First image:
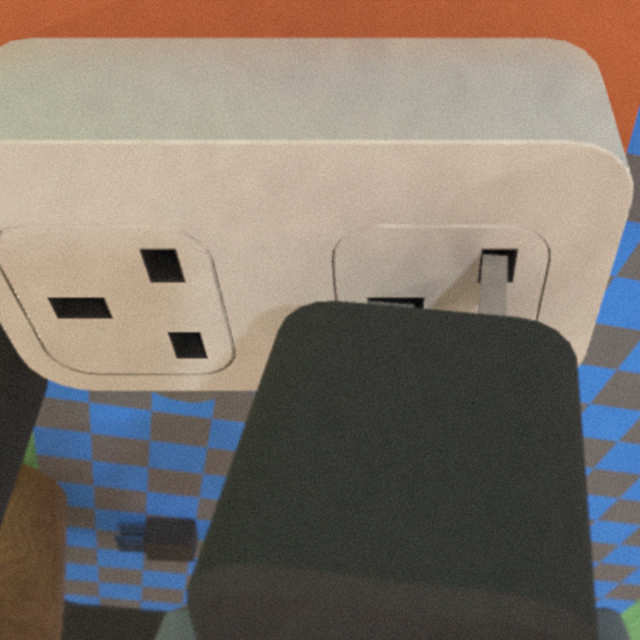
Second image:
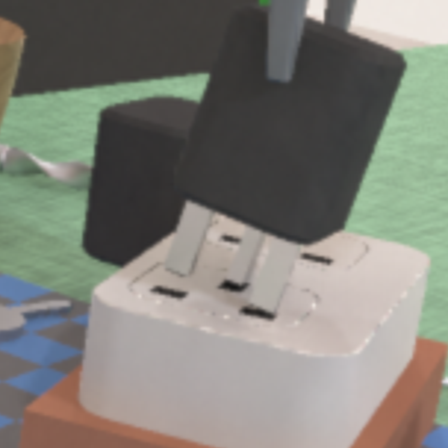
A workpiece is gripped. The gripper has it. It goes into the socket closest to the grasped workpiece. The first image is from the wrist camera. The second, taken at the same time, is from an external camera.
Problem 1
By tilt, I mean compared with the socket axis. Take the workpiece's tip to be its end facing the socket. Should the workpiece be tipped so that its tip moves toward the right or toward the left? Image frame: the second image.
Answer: Its tip should move toward the right.
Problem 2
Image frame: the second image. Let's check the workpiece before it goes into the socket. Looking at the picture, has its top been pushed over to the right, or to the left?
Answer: Right
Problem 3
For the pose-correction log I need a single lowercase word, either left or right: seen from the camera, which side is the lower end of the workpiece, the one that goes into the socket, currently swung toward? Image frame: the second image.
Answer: left
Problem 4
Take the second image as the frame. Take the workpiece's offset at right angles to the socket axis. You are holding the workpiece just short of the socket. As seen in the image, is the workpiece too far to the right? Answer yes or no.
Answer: Yes
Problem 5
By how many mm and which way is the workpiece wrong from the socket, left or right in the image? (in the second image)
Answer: 0.8 mm right
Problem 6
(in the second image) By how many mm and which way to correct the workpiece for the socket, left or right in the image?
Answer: 0.8 mm left
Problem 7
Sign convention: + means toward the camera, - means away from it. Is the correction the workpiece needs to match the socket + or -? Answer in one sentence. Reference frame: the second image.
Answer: The correction is +.
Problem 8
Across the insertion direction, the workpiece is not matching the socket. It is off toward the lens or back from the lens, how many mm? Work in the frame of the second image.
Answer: Back from the lens, 0.7 mm.
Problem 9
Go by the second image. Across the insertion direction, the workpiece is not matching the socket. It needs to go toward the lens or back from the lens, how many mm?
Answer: Toward the lens, 0.7 mm.
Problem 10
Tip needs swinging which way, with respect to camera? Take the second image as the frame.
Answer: Away from the camera.
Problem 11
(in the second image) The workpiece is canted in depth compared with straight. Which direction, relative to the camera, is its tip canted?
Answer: Toward the camera
